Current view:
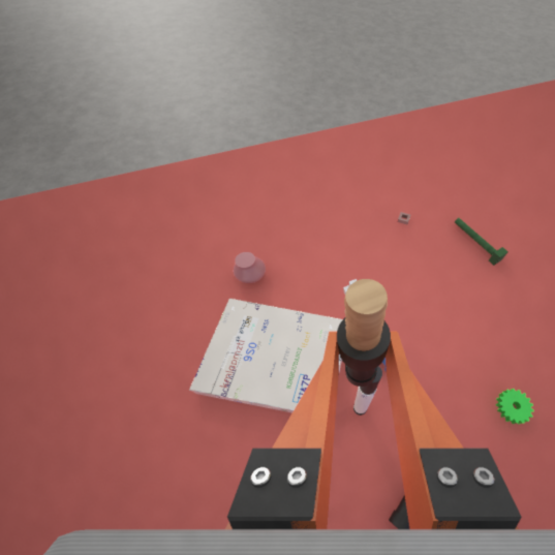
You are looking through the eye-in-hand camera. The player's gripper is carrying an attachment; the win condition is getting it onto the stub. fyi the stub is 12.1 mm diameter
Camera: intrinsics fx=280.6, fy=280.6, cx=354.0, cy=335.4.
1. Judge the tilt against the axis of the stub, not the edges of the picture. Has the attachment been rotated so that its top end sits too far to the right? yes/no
no
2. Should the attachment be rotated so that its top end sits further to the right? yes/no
yes
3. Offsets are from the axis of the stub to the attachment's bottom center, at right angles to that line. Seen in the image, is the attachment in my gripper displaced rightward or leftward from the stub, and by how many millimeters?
Leftward, 7 mm
